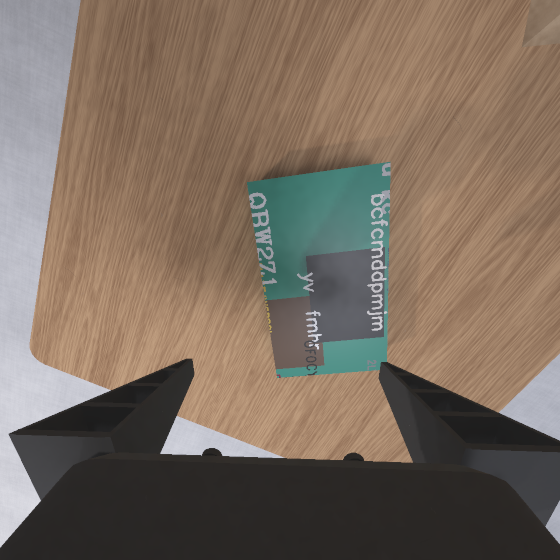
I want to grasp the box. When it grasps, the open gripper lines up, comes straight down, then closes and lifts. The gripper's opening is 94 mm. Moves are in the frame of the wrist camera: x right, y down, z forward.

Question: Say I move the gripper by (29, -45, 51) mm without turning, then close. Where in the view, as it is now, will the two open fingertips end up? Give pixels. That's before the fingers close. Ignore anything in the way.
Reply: (259, 279) and (387, 280)

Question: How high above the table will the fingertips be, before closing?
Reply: 12 mm

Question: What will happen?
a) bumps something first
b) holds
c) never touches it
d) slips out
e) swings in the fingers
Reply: b
